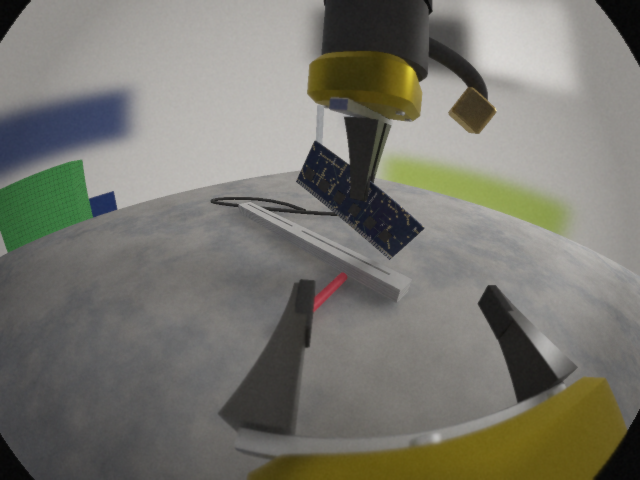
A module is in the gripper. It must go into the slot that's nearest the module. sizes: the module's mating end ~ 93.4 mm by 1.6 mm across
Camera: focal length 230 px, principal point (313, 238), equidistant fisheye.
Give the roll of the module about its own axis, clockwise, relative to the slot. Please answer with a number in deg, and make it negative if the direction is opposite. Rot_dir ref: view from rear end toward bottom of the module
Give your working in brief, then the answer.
Across its bottom, its midline runs from (298, 183) to (387, 257)
Matched to the slot, that would run from (309, 179) to (379, 266)
So it's rolled about 17° counterclockwise
So: -17
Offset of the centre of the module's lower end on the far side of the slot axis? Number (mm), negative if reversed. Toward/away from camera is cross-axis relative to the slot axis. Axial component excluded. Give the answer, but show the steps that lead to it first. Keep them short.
Bottom at (342, 219), slot at (339, 249)
Gap along the axis ≈ 25.6 mm
Pushed straight in, it lands at (339, 249)
Its miss has a component of 0.1 px away from the camera
Scale that way ≈ 0.58 px/mm
Offset = 0.1 / 0.58 = 0.2 mm
So: +0.2
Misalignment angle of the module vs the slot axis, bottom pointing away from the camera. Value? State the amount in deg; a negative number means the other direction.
+24
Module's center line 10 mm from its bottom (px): (348, 210)
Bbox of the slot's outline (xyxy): [301, 230, 388, 274]
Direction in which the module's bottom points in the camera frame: [-0.37, 0.57, 0.74]
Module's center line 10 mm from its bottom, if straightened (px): (343, 206)
